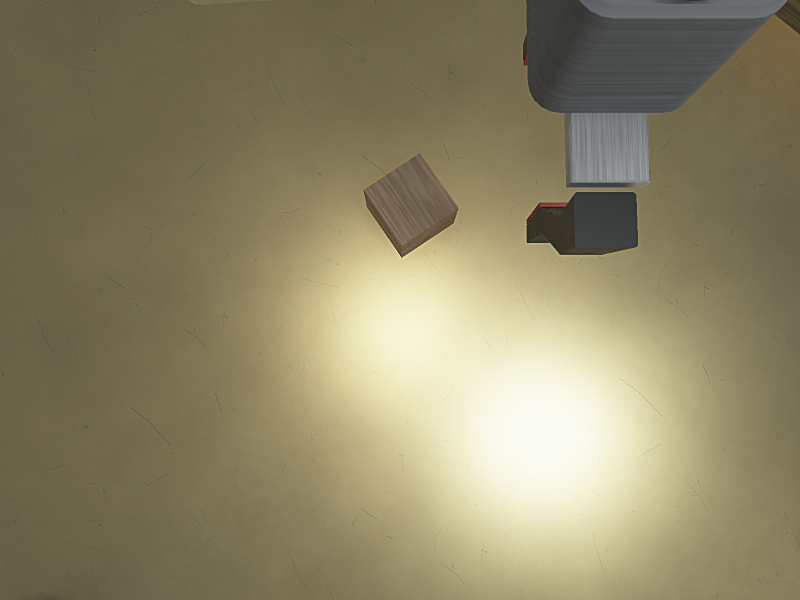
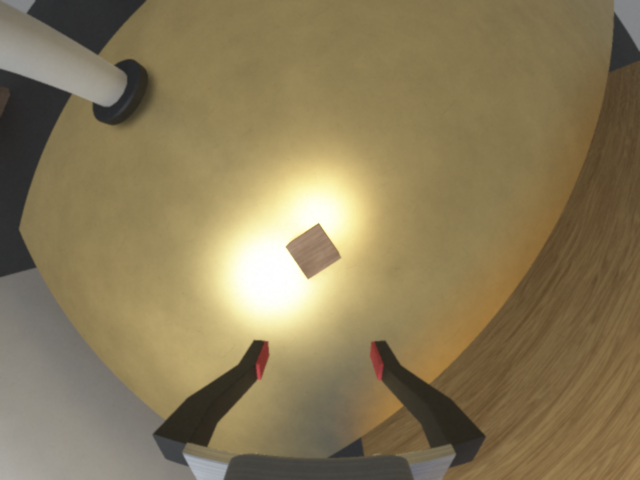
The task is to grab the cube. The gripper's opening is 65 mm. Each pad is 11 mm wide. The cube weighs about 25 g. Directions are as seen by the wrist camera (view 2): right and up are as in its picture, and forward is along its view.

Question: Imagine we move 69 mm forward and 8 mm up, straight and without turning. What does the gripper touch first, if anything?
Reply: Nothing

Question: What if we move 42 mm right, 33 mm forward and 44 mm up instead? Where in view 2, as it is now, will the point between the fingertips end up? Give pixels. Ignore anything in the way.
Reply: (377, 274)

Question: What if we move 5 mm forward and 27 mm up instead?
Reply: (319, 307)

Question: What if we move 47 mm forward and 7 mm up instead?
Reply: (319, 317)

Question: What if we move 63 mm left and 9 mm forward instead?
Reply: (229, 340)
